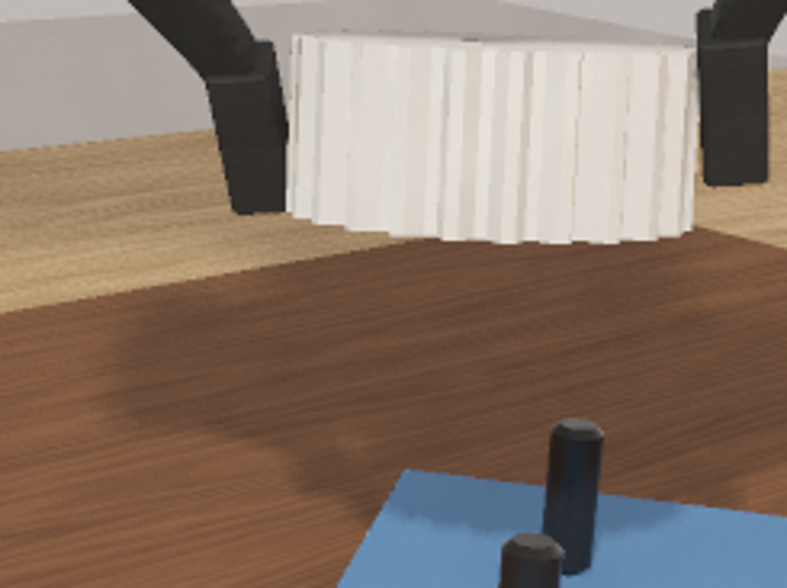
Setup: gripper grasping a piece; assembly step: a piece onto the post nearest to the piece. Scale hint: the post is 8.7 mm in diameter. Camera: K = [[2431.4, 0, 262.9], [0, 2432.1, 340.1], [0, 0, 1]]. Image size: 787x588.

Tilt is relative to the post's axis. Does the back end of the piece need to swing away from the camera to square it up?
No
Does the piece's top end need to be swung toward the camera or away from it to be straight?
The top end needs to be swung toward the camera.
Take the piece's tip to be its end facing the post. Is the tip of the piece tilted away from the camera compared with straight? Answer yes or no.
no
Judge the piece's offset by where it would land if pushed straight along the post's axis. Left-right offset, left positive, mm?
10.0 mm
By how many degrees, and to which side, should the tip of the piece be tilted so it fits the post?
2° to the left
